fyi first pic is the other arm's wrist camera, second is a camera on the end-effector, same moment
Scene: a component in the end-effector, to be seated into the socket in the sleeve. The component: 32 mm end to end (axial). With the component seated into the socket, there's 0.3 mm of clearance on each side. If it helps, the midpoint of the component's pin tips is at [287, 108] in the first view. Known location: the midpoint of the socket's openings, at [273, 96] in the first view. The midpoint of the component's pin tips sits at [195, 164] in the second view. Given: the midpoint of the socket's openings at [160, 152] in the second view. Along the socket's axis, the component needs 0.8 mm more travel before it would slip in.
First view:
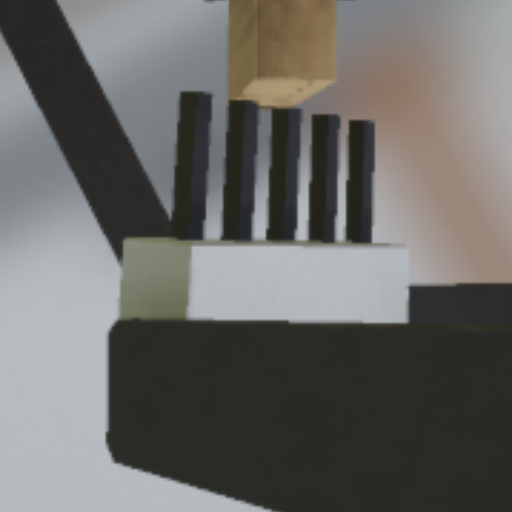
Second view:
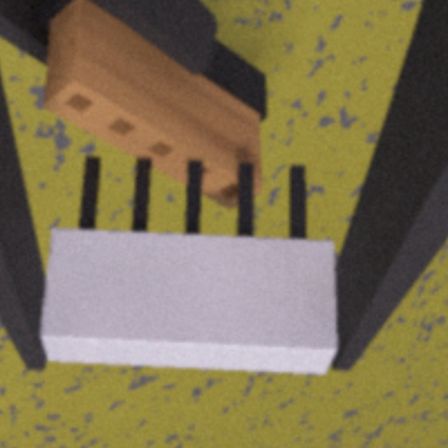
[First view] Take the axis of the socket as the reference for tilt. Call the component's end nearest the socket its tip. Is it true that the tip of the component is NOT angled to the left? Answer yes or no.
yes

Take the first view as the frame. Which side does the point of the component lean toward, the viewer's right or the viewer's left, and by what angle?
The viewer's right, 2°

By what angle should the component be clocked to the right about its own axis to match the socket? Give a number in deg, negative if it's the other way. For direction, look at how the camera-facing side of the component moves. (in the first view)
43

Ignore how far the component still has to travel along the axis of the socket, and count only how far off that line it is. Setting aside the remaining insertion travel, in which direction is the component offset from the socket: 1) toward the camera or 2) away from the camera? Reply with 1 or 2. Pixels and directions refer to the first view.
2

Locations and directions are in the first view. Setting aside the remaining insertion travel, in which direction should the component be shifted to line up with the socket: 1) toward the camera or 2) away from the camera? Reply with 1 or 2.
1

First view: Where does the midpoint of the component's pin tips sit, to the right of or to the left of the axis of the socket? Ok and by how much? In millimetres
right, 1.5 mm
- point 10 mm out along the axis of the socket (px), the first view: [273, 190]
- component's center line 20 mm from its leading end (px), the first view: [279, 289]
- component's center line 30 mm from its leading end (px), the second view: [187, 341]
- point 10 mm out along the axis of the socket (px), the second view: [159, 207]
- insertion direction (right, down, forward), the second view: [0.01, -0.91, 0.41]
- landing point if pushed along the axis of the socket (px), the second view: [195, 160]
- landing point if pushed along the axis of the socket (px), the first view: [287, 101]

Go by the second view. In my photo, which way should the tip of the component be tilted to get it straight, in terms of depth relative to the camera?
Away from the camera

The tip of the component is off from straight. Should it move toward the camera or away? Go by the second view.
away

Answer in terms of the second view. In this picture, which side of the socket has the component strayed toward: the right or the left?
It has strayed toward the right.

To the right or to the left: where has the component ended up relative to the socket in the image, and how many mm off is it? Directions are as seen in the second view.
To the right, 5.4 mm

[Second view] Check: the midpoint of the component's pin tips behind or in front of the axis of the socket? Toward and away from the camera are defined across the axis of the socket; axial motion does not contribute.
behind

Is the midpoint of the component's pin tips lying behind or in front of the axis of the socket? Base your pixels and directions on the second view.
behind
